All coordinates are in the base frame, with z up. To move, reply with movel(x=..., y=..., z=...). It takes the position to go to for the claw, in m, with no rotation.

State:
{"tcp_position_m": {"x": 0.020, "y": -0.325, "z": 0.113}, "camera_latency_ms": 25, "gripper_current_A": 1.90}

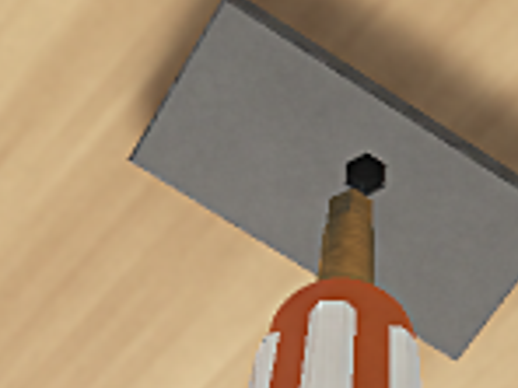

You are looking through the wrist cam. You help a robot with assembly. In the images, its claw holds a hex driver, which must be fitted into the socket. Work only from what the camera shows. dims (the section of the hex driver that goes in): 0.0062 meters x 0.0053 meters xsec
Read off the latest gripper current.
1.90 A

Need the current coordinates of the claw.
{"x": 0.020, "y": -0.325, "z": 0.113}

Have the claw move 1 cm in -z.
movel(x=0.020, y=-0.325, z=0.103)
